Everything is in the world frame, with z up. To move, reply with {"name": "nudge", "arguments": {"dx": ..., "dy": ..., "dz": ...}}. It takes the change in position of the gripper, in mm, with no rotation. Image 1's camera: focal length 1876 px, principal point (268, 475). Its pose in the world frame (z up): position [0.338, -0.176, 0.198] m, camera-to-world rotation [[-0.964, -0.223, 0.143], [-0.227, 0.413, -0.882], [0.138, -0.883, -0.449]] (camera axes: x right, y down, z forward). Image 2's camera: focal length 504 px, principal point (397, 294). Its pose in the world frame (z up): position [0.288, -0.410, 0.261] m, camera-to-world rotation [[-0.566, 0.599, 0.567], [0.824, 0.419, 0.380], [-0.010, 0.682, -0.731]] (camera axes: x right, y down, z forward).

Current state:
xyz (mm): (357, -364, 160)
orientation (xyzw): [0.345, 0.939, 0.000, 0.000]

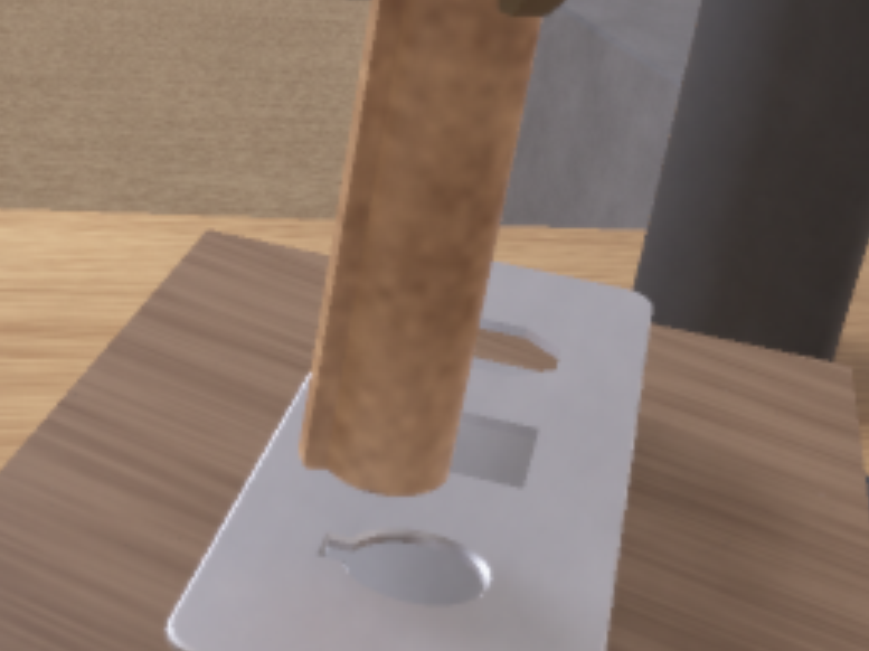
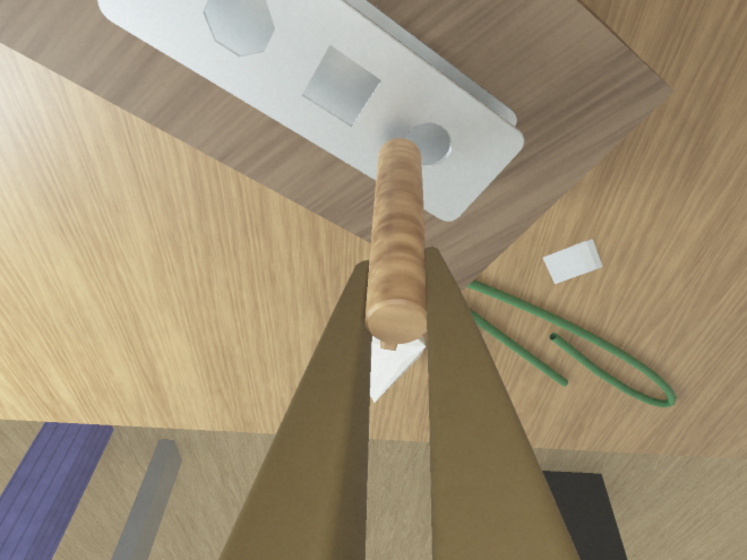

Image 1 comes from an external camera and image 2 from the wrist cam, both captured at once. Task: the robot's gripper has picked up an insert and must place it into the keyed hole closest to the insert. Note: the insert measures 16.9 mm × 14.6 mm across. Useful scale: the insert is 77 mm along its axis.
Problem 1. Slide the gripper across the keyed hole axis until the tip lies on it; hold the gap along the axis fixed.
{"name": "nudge", "arguments": {"dx": -6, "dy": 7, "dz": 0}}
